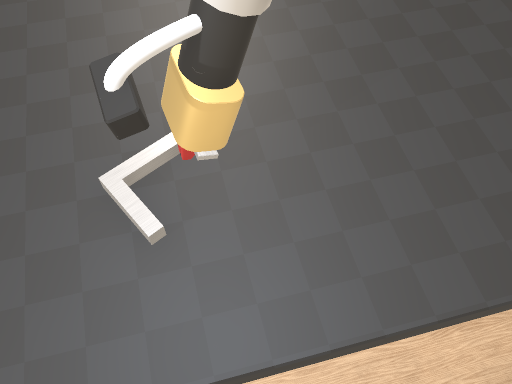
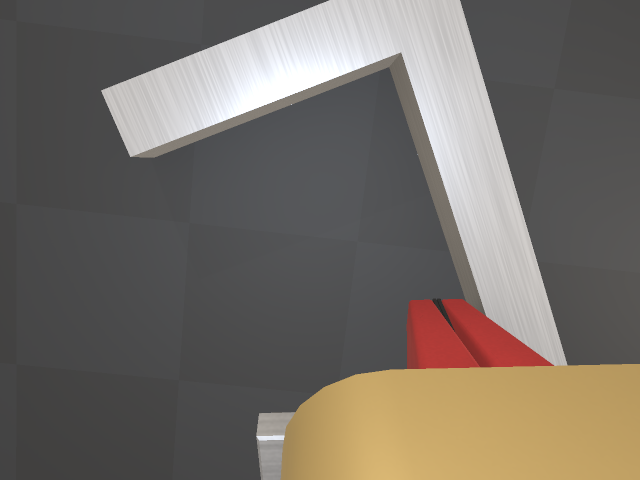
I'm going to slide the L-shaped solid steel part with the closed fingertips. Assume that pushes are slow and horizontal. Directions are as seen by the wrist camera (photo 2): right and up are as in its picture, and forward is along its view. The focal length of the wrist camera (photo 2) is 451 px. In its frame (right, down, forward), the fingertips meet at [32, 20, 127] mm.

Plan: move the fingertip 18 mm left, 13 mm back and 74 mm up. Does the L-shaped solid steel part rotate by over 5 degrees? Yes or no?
No

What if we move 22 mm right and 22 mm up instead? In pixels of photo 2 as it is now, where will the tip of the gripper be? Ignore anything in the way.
[512, 235]

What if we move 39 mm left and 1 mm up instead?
[294, 310]

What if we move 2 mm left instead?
[428, 312]

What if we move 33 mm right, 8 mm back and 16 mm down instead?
[567, 377]
